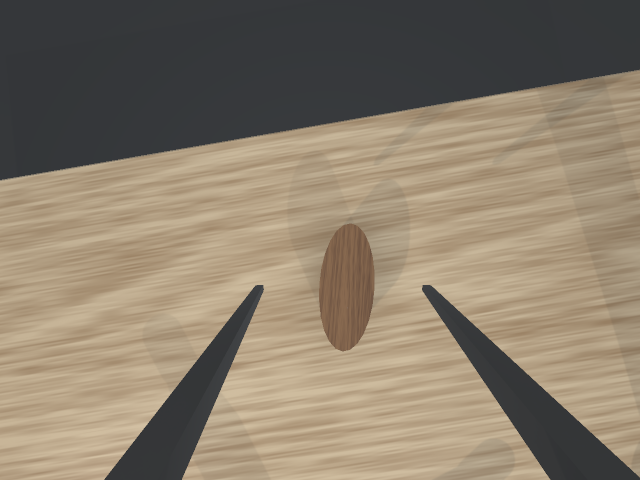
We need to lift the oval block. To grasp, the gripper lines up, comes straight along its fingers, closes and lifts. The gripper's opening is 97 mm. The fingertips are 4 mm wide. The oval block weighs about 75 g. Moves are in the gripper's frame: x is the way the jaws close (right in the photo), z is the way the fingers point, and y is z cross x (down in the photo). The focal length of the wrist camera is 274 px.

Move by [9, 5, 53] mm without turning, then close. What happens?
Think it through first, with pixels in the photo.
Open fingertips: [289, 263] and [410, 263]
Their height above the table: 33 mm
Way in: clear.
The fingers overlap it by 6 mm from their tips.
Width at the pads: 41 mm
Once gripped, the pads press on it about 5° from head-on.
Weight: about 75 g
Center of mass: [345, 284]
The pads can hold that.
Answer: It's held firmly, and lifts cleanly.

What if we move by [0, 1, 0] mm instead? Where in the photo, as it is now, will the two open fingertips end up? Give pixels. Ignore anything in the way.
[263, 288] and [422, 288]

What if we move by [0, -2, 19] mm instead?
[269, 271] and [413, 271]

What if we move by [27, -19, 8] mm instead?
[307, 253] and [465, 252]

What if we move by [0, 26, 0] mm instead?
[266, 323] and [418, 324]
